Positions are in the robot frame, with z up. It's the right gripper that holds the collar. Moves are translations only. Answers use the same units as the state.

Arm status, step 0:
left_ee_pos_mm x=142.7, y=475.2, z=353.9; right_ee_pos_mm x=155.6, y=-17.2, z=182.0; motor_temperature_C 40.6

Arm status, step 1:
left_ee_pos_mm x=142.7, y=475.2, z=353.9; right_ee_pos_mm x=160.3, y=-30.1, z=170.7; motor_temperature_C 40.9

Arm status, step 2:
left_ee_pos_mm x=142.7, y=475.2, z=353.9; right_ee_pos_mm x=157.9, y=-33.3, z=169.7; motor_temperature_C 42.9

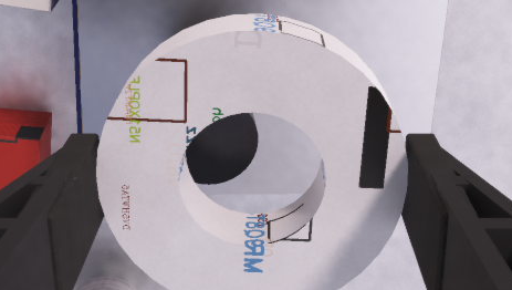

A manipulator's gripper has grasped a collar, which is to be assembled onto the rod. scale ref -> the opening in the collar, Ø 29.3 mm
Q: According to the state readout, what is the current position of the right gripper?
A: x=157.9, y=-33.3, z=169.7

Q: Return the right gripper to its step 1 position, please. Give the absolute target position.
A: x=160.3, y=-30.1, z=170.7

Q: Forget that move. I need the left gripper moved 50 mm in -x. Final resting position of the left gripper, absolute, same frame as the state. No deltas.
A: x=92.7, y=475.2, z=353.9

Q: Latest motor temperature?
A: 42.9 C
